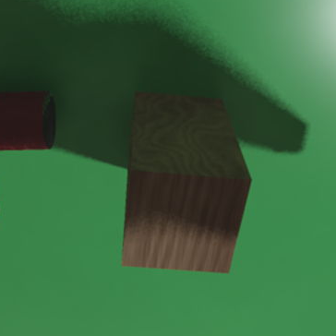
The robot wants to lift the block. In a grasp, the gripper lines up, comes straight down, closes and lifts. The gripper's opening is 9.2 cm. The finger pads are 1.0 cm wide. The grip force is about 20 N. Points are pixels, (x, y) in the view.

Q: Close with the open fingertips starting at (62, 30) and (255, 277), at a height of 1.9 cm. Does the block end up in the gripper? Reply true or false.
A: true
